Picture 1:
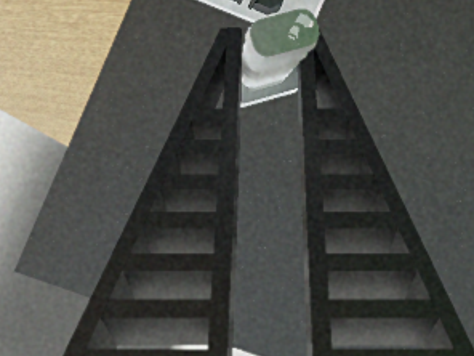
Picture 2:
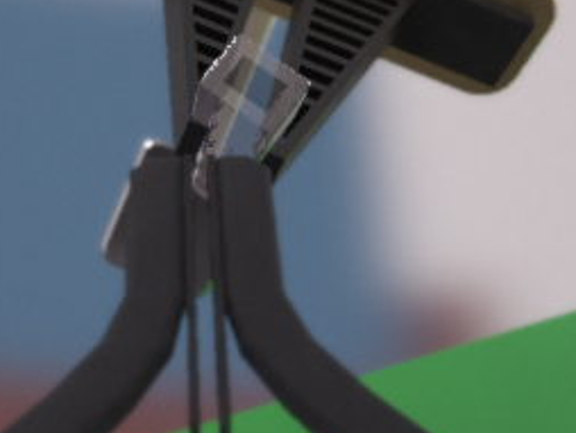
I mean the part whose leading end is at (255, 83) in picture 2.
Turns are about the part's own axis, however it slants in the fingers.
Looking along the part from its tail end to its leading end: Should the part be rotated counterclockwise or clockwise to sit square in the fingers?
clockwise

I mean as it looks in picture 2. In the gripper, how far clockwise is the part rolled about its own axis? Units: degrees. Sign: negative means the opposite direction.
16
